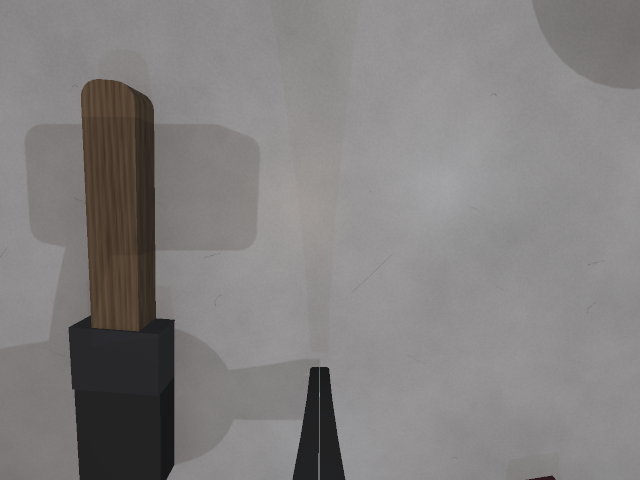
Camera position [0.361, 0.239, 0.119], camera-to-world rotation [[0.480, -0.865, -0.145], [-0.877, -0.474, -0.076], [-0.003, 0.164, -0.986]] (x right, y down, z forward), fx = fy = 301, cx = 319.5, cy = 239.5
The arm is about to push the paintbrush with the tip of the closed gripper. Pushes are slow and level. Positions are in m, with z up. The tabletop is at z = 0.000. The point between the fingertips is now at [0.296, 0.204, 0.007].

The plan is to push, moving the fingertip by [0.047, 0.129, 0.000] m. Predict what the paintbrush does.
It slides, and turns counterclockwise by about 15° (seen from above).

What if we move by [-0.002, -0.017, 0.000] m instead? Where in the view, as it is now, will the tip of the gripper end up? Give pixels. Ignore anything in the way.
[353, 394]
